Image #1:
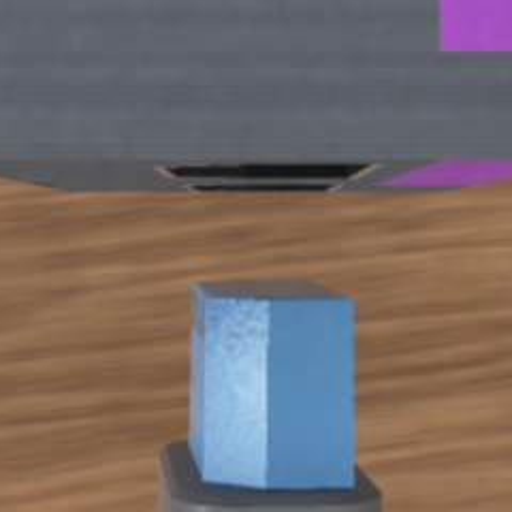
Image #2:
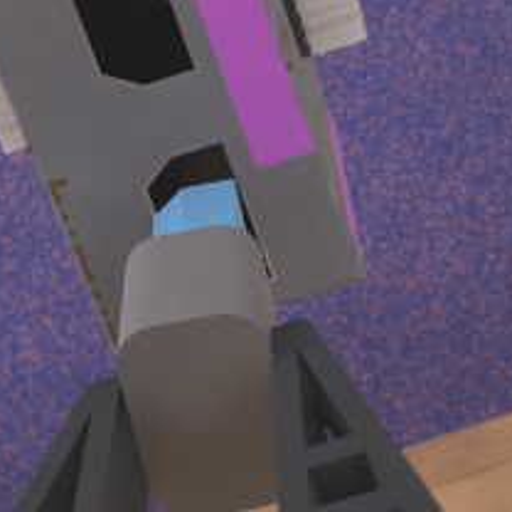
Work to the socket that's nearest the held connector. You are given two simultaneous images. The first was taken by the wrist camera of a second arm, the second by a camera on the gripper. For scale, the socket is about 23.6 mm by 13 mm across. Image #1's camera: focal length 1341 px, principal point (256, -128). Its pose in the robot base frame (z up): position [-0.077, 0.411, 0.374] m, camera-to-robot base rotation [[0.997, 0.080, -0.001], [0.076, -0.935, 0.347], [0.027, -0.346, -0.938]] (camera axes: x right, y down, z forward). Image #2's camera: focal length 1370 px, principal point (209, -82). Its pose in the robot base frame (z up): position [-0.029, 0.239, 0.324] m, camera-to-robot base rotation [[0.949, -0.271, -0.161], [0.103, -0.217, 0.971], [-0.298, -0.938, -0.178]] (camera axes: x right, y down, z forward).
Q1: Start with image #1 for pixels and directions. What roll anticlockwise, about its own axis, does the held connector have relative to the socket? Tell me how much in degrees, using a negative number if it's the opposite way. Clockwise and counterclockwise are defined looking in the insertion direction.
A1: -7
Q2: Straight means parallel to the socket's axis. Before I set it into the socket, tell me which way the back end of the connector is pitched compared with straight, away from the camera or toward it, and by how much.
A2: Away from the camera by 2°
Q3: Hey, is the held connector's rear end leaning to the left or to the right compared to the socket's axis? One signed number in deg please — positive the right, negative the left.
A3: -1
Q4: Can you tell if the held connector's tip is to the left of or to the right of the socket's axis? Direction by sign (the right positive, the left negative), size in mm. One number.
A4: 0.2
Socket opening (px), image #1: (261, 187)
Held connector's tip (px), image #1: (264, 287)
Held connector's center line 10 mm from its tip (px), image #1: (263, 402)
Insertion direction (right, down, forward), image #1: [0.00, -0.97, 0.26]
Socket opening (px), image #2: (206, 223)
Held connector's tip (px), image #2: (208, 255)
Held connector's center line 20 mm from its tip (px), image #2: (208, 341)
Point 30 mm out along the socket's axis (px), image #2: (205, 339)
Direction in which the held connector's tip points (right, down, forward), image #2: [0.00, -0.31, 0.95]
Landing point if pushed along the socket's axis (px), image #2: (208, 224)
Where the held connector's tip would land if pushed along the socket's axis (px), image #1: (264, 187)
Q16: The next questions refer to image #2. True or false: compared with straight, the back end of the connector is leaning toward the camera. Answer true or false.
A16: false
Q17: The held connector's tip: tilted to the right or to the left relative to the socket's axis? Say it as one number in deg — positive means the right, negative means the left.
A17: 0
